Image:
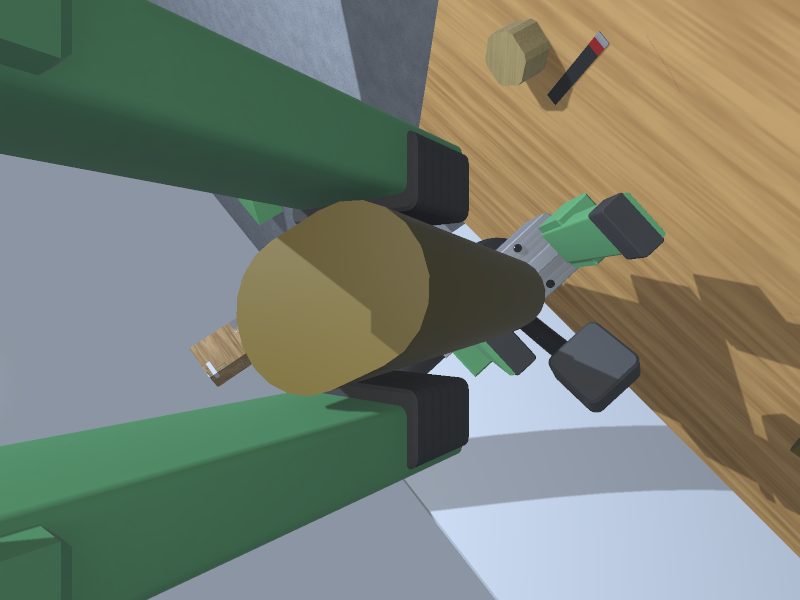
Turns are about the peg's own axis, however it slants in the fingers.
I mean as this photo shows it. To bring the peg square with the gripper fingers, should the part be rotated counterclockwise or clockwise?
clockwise
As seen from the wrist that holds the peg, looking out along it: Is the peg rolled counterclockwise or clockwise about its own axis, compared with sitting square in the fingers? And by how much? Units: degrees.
counterclockwise, 25 degrees
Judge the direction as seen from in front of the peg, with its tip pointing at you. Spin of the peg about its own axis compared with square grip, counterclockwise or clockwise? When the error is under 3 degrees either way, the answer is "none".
clockwise
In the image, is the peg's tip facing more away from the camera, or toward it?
away
